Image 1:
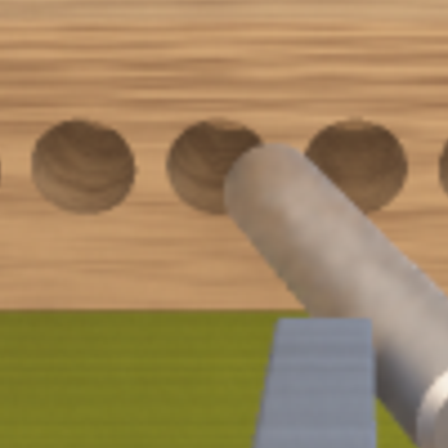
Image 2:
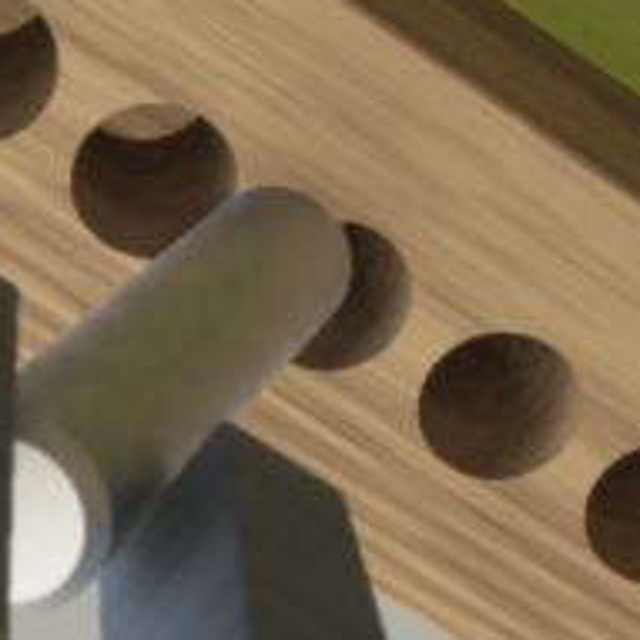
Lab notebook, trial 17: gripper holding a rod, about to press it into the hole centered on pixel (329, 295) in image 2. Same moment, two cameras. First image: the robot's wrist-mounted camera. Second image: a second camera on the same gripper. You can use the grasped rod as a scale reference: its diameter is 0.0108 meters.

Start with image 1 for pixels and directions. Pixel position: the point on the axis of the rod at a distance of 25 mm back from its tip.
(342, 269)

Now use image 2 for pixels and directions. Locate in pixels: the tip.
(279, 257)

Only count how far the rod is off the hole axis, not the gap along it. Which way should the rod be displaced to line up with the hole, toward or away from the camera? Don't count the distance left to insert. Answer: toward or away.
away

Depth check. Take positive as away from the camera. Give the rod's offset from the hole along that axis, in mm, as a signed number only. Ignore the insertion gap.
-4.8

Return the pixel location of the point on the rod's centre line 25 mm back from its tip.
(183, 348)

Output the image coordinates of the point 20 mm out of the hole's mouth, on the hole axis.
(359, 417)

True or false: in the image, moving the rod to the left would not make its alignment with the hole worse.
False

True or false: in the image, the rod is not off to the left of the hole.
False

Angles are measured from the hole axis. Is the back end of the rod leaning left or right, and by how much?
Left, 15.8°

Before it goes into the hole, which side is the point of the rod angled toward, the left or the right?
It's angled toward the right.

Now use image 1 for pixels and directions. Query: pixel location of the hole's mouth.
(219, 167)

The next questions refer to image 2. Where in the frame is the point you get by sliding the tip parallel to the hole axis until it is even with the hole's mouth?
(276, 244)

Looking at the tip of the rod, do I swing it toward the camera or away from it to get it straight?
Toward

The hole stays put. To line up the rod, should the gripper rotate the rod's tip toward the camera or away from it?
Rotate the tip 12.8° toward the camera.

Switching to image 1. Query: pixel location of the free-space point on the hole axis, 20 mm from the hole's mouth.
(206, 247)

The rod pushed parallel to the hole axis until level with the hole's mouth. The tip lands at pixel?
(267, 176)

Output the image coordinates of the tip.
(266, 185)

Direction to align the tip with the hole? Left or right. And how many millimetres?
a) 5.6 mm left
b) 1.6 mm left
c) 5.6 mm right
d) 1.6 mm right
a

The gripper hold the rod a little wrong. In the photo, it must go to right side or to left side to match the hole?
Left side
